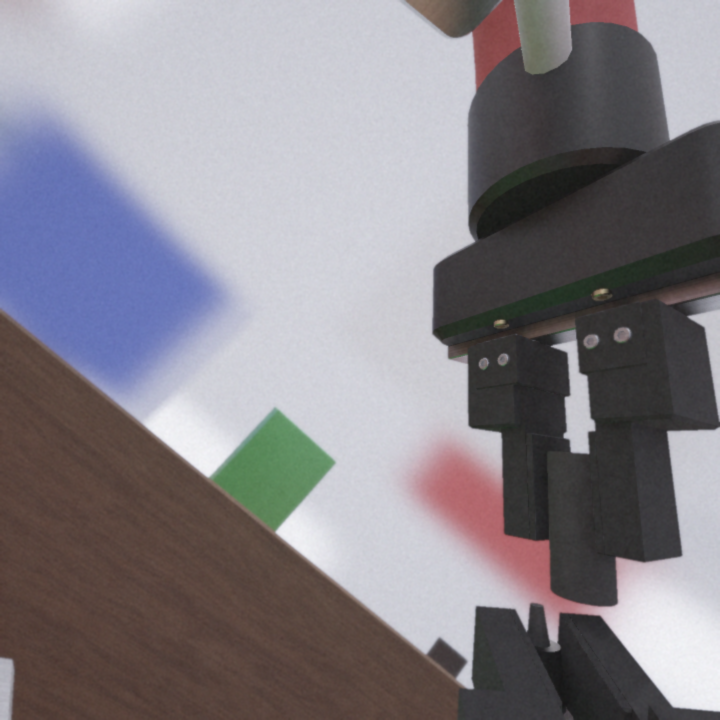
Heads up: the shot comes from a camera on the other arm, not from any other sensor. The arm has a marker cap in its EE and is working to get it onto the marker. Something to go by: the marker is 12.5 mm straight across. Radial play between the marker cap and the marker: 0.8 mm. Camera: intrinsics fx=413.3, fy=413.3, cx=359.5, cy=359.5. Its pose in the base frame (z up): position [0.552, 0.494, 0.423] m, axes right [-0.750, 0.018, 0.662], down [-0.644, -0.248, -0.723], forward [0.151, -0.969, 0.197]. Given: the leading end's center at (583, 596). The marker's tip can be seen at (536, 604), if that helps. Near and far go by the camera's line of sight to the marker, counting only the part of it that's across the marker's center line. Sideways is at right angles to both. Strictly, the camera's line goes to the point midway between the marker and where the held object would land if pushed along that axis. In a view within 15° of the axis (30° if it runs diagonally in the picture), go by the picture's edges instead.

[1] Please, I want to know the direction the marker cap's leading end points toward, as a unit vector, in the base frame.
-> [-0.60, -0.03, -0.80]

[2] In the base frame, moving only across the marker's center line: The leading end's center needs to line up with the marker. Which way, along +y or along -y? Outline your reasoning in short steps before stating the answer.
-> Move right ≈ -12.1 mm, along [-0.71, 0.43, 0.56]
Move to the far side ≈ -3.1 mm, along [-0.34, -0.90, 0.26]
y: -12.1 × 0.43 + -3.1 × -0.9 = -2.4 mm
=> -y

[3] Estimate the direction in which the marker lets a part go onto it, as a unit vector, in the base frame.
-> [-0.62, 0.00, -0.79]

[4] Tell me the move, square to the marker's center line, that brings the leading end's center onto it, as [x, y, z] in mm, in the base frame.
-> [9.7, -2.4, -7.6]
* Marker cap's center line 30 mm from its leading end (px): (579, 486)
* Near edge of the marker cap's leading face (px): (585, 605)
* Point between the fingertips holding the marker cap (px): (585, 545)
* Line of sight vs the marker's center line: 76°
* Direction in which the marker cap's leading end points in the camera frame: [-0.08, 0.97, -0.22]

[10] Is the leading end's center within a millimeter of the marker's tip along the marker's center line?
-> No
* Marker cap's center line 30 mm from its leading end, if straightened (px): (575, 485)
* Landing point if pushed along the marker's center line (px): (584, 610)
